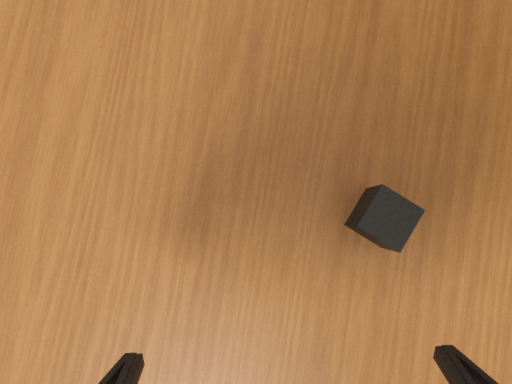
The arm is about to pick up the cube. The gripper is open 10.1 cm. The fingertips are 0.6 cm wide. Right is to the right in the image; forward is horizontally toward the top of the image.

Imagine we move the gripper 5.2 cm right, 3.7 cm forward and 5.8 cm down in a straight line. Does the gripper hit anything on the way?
Yes
